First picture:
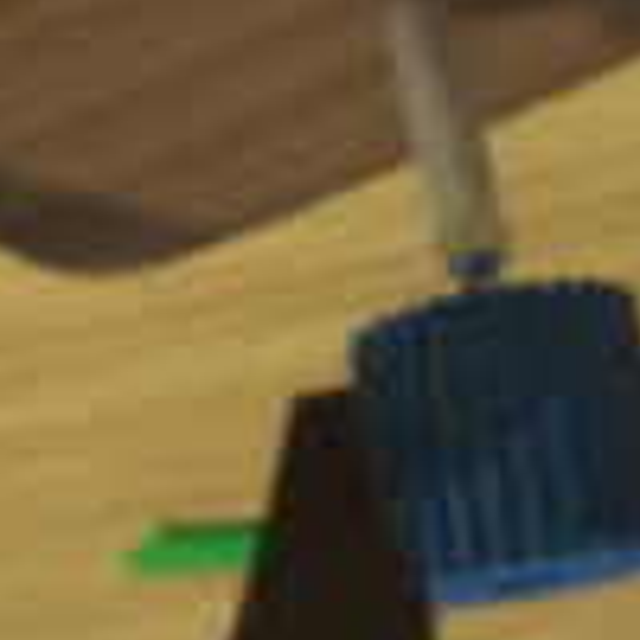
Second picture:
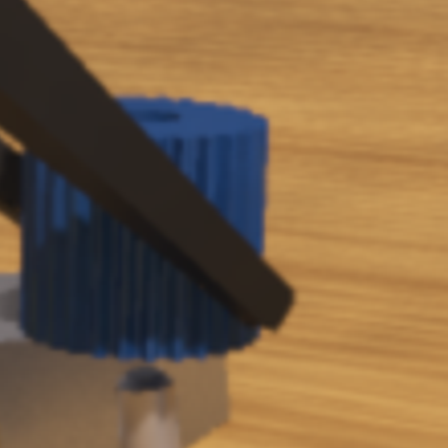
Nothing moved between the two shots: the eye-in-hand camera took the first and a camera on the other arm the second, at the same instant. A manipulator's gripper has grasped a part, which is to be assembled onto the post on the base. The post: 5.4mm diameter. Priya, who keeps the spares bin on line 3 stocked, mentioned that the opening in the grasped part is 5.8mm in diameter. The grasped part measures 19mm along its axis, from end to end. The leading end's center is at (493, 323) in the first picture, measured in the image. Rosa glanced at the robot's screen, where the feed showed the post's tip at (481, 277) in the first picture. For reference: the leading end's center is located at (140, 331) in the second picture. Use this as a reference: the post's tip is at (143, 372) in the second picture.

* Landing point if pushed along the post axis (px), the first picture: (482, 277)
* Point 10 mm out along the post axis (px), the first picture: (511, 402)
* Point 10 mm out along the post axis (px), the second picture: (134, 263)
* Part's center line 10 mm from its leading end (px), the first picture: (513, 456)
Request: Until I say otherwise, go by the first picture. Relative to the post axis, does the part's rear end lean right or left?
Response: Left
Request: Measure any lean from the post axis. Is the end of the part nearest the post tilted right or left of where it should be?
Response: right
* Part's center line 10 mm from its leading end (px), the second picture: (143, 220)
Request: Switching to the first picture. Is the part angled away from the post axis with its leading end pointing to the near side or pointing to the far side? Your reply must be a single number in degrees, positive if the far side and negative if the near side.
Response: -5
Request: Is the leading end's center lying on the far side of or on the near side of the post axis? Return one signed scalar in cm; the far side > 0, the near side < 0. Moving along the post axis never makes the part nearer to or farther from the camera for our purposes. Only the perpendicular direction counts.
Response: 0.00
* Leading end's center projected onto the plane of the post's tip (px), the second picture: (143, 371)
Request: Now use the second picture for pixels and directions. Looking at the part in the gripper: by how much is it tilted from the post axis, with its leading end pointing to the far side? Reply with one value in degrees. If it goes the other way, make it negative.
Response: -1
